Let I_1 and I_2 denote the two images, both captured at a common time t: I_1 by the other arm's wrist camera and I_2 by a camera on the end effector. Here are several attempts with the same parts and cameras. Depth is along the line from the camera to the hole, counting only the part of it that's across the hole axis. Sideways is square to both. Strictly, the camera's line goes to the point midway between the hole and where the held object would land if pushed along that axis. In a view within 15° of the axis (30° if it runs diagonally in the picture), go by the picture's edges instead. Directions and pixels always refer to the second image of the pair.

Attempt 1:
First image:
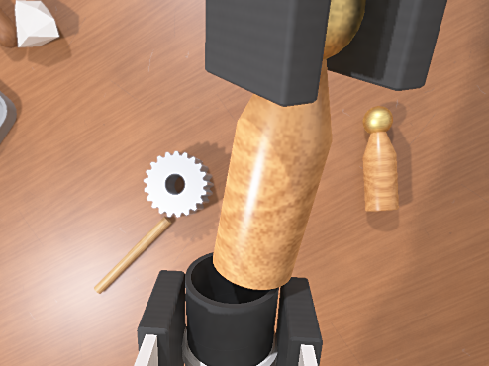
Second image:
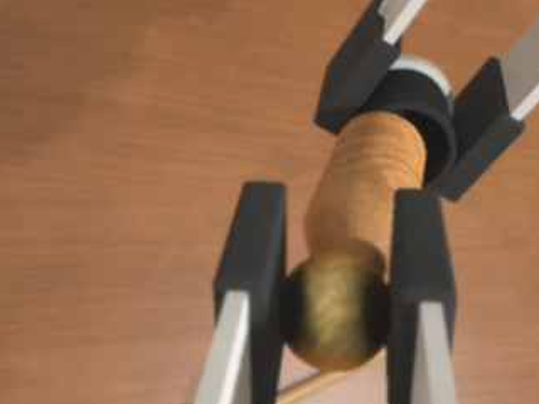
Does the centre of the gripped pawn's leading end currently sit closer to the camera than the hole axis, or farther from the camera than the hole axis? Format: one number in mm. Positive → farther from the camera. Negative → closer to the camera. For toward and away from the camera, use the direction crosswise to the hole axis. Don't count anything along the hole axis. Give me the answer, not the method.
-0.8
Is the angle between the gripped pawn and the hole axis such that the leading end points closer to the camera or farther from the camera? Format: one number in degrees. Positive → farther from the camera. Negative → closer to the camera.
3.6

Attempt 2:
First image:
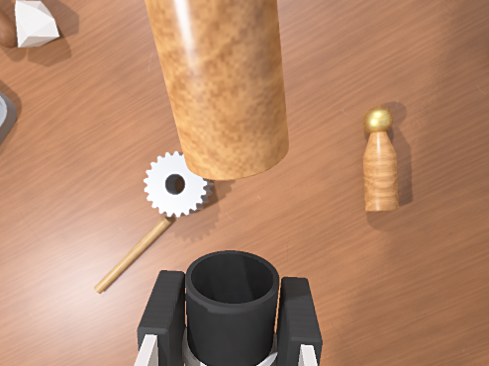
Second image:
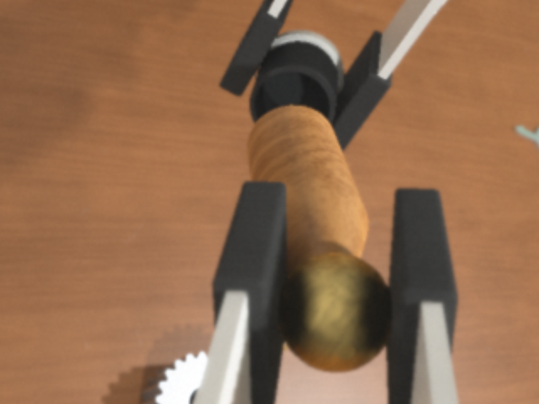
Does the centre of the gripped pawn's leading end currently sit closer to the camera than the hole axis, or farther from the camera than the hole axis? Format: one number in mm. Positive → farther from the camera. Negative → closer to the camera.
-5.7
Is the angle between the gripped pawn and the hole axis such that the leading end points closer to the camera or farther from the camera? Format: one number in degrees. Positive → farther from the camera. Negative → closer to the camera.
2.9

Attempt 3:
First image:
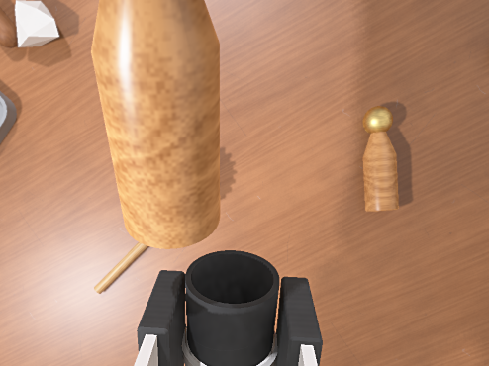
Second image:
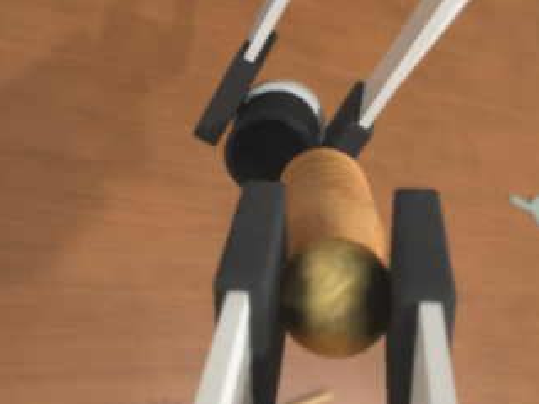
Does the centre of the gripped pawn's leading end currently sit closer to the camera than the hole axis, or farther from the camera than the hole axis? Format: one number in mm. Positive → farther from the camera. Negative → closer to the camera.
-3.1
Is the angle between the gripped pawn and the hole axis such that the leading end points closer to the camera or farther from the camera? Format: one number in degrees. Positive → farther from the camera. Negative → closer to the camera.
9.0

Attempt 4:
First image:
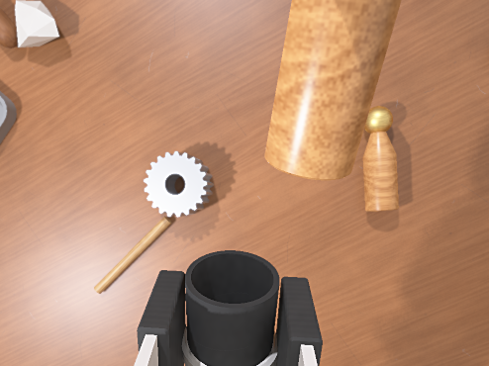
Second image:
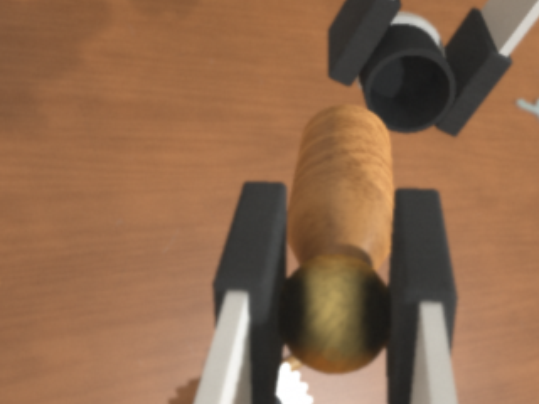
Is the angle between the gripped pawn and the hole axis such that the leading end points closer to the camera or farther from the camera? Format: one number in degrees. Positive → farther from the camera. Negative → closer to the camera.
2.5

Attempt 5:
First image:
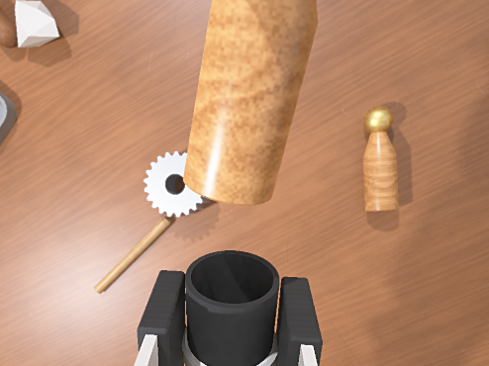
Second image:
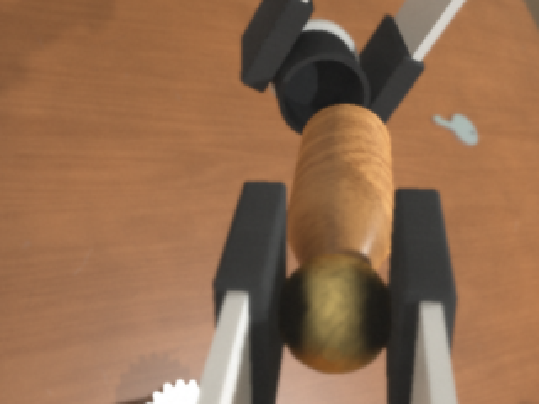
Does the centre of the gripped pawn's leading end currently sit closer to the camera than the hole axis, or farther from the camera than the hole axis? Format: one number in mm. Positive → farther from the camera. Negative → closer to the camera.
1.7
